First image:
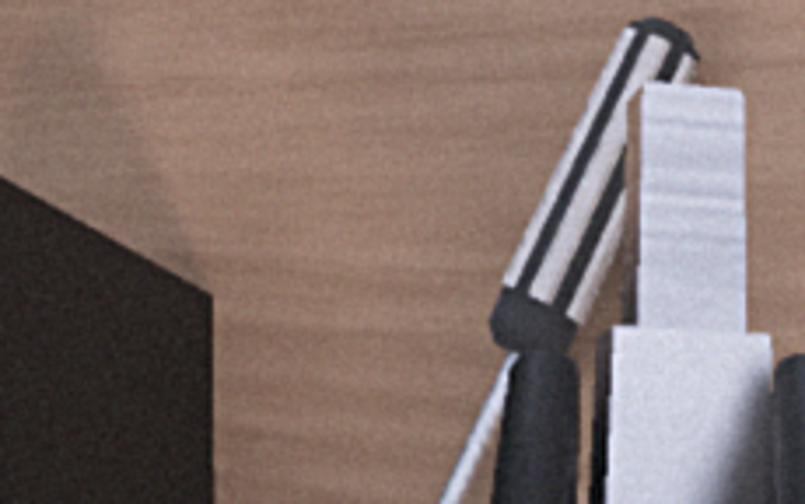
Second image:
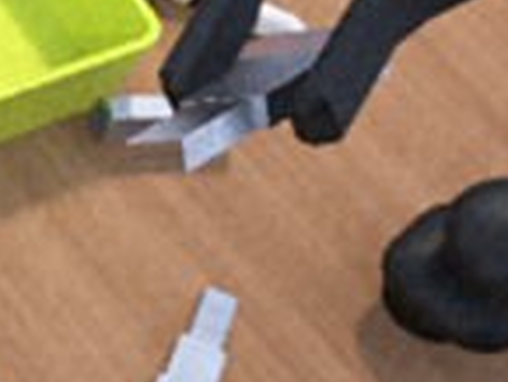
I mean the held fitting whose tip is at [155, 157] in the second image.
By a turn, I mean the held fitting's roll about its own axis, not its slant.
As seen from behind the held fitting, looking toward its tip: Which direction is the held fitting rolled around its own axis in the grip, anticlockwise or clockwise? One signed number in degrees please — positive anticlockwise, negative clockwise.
-17.1

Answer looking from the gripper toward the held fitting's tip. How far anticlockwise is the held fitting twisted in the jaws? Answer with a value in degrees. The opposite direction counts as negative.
-17.1

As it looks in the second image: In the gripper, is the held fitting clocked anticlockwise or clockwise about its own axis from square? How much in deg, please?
17.1° anticlockwise
